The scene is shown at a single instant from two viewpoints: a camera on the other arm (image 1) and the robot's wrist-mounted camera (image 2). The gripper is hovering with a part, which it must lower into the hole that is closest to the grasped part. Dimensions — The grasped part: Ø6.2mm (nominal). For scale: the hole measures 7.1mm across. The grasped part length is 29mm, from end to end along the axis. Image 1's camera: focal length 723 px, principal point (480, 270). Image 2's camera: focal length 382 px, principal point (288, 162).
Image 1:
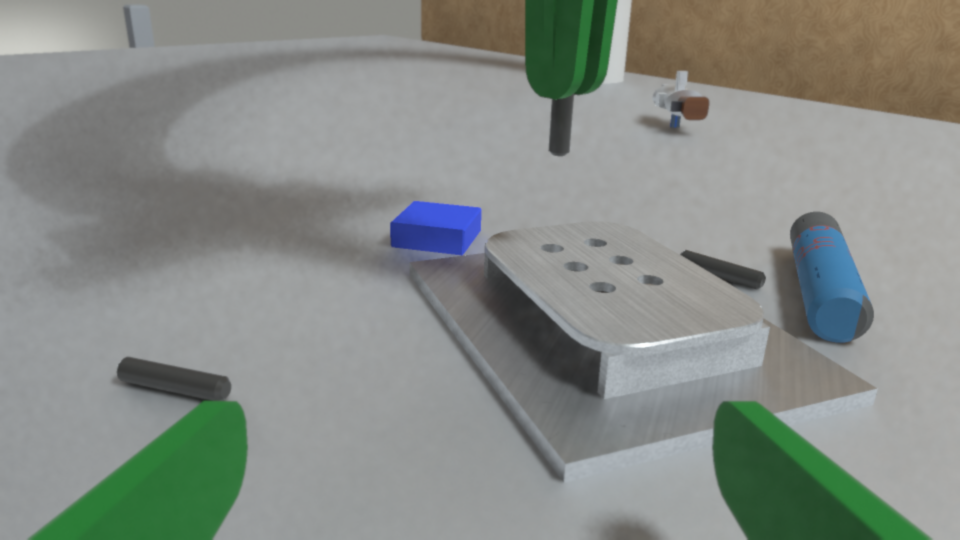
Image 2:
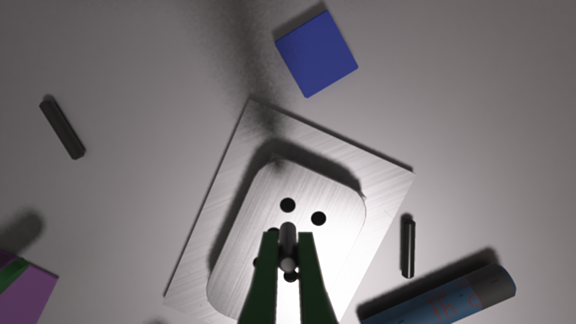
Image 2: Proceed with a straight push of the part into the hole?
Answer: Yes. It's lined up and straight, so guide it straight in.
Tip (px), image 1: (558, 154)
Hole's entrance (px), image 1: (552, 248)
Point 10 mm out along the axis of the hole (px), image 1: (554, 216)
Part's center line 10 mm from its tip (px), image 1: (561, 119)
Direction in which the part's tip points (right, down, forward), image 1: [-0.03, 0.92, 0.40]
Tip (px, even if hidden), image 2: (288, 228)
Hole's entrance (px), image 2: (287, 205)
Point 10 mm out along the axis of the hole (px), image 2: (287, 212)
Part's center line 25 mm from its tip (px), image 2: (287, 258)
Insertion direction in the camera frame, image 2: [0.00, -0.18, 0.98]
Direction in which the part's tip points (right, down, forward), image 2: [0.00, -0.19, 0.98]
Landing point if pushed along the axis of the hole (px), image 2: (288, 205)
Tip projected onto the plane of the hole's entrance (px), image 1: (552, 248)
